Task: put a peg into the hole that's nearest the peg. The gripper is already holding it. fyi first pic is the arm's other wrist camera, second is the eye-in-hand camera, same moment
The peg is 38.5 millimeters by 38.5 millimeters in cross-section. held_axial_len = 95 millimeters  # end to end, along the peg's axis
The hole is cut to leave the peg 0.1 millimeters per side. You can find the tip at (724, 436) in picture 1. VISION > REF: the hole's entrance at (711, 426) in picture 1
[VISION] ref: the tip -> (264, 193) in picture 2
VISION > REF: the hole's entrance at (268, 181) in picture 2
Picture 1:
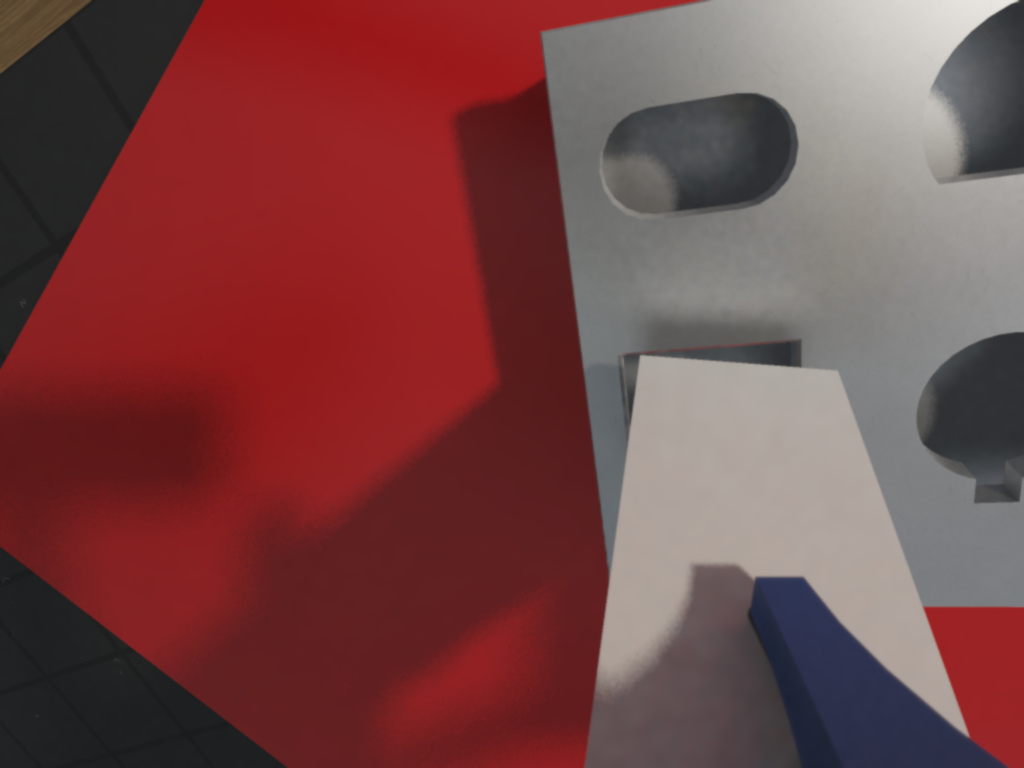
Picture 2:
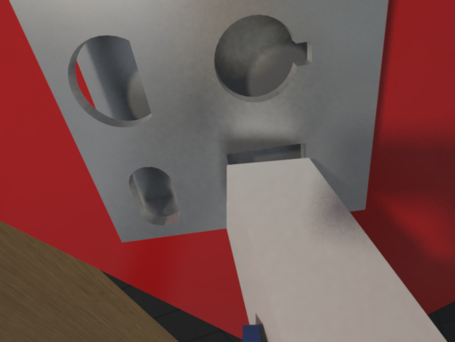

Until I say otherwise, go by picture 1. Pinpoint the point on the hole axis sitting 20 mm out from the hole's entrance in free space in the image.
(718, 468)

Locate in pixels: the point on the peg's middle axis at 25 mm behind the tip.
(729, 512)

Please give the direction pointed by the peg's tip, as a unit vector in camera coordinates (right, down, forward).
[0.22, -0.50, 0.83]

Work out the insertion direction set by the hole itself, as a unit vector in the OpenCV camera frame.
[0.19, -0.38, 0.91]

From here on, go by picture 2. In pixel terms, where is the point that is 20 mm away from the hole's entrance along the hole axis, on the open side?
(274, 205)

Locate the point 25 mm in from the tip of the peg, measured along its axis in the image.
(280, 229)

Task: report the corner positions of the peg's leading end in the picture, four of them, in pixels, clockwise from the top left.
(229, 165), (305, 158), (295, 216), (228, 224)

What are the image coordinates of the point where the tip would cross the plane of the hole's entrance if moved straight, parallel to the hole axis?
(261, 179)

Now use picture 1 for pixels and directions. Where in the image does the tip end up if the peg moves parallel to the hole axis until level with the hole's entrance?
(719, 413)

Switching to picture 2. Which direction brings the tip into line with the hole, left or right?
right

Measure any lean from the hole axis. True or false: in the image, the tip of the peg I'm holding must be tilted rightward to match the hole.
True

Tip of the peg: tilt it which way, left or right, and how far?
7° to the right

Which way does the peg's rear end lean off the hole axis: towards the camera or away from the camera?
away

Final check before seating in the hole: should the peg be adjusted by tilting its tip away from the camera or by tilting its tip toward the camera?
It should be adjusted by tilting its tip 4° away from the camera.

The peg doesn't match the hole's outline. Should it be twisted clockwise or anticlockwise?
anticlockwise

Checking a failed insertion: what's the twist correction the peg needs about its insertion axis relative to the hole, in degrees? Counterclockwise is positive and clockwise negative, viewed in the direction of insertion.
9°

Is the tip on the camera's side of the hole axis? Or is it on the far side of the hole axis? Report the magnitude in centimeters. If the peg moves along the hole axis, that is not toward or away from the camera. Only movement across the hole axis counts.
0.2 cm to the camera's side

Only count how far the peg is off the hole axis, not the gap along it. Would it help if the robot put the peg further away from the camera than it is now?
Yes
